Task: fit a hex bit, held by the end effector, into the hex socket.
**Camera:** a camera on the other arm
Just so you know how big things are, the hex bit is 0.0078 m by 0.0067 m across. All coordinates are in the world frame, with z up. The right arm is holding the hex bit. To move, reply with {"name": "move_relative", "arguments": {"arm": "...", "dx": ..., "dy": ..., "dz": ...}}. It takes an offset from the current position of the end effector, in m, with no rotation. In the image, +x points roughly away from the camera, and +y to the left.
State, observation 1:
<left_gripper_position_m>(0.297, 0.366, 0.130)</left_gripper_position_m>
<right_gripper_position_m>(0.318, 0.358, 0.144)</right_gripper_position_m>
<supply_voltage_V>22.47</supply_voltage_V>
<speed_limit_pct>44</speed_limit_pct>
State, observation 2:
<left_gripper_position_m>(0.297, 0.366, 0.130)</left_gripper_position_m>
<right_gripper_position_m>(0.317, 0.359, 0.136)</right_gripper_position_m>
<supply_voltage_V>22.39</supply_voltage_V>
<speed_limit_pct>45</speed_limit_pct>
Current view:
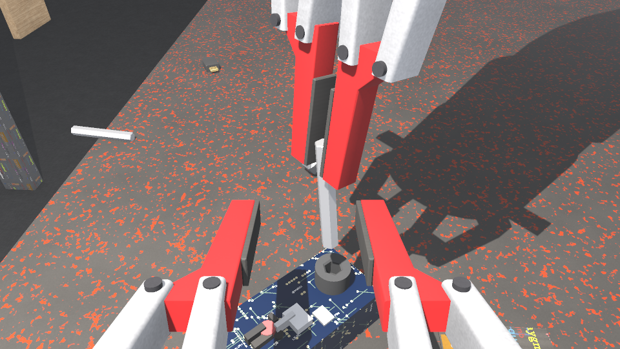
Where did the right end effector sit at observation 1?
(0.318, 0.358, 0.144)

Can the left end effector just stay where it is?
{"name": "move_relative", "arguments": {"arm": "left", "dx": 0.000, "dy": 0.000, "dz": 0.000}}

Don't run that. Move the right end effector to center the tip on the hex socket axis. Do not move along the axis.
{"name": "move_relative", "arguments": {"arm": "right", "dx": -0.001, "dy": -0.002, "dz": 0.000}}
